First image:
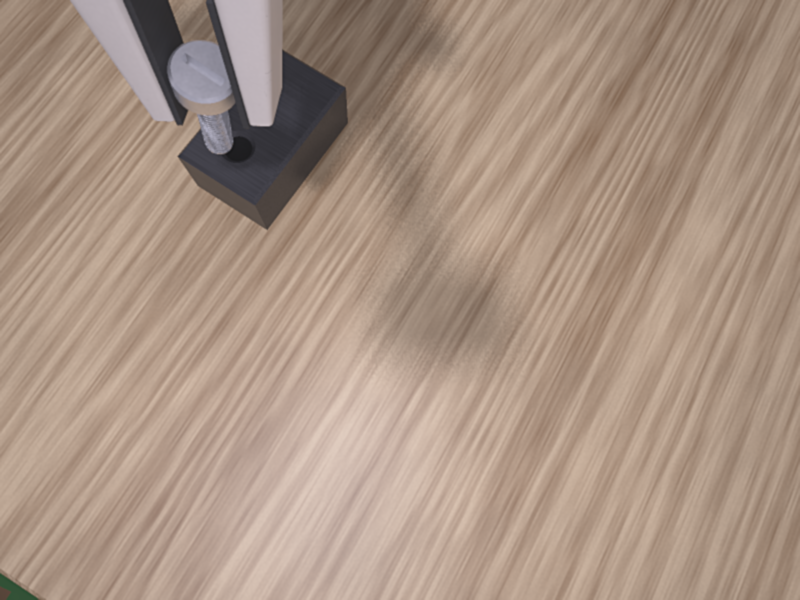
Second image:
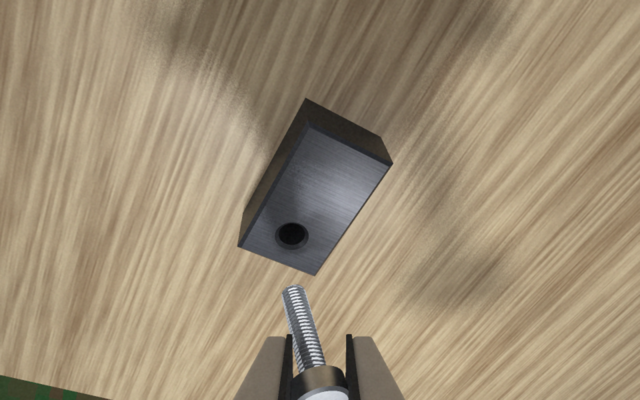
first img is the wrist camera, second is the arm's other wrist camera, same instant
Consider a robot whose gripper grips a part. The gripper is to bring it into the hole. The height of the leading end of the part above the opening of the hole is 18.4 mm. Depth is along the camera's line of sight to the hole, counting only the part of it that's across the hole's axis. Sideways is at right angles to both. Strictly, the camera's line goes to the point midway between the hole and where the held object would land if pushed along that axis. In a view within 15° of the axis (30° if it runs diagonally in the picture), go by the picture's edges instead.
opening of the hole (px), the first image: (237, 146)
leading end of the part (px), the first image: (219, 141)
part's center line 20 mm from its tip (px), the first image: (211, 109)
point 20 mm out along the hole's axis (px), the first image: (221, 112)
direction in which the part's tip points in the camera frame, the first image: [-0.22, 0.13, 0.97]
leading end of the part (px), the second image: (293, 292)
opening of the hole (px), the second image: (291, 236)
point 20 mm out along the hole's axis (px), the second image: (292, 274)
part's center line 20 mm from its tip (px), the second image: (306, 344)
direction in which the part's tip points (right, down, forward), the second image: [-0.24, -0.57, 0.79]
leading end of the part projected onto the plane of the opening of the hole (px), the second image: (292, 256)
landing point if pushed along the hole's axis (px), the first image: (234, 171)
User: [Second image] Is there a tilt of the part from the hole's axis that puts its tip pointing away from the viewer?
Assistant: no
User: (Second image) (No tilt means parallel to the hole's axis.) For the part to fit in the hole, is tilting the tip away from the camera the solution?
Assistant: Yes
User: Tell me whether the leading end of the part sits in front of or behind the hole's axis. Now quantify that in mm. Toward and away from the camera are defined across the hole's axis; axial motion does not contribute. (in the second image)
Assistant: 8.8 mm behind
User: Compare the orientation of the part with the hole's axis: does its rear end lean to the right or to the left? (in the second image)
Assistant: right
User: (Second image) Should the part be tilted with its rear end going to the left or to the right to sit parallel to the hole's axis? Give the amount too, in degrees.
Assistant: 10° left
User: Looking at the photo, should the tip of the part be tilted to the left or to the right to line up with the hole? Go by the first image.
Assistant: To the right.
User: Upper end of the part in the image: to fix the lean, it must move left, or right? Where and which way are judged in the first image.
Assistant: left
